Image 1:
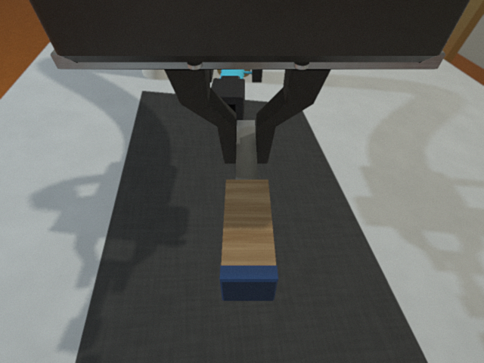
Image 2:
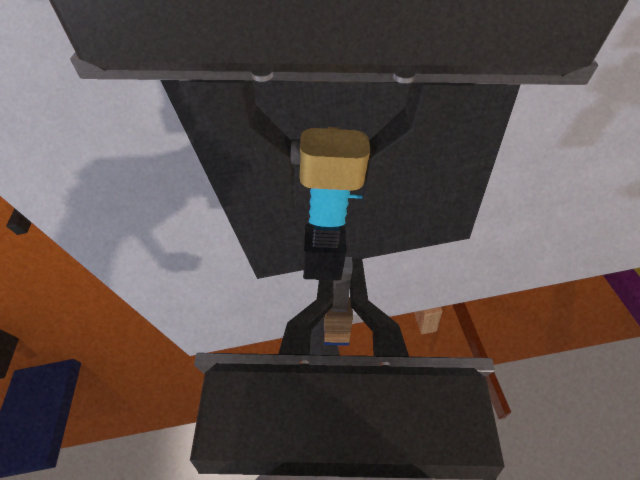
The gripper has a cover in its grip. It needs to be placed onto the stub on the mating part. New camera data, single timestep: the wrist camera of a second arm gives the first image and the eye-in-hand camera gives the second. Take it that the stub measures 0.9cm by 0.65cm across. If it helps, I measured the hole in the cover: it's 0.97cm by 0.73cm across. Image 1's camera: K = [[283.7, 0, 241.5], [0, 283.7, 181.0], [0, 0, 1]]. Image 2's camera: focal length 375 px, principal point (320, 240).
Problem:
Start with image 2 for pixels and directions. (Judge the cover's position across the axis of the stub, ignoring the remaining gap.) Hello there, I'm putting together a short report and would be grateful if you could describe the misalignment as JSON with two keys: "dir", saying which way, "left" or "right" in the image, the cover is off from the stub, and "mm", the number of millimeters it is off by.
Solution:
{"dir": "left", "mm": 10}
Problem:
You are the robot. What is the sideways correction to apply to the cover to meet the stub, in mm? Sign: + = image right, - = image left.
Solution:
+10 mm
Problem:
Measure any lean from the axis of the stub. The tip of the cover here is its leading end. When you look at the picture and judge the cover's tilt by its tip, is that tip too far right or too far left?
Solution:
The tip is too far left.
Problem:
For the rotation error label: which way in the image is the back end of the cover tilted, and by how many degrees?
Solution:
Right, 3°
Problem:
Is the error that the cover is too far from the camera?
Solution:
No
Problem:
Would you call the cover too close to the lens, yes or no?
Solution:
Yes
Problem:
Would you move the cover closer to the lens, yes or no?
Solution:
No
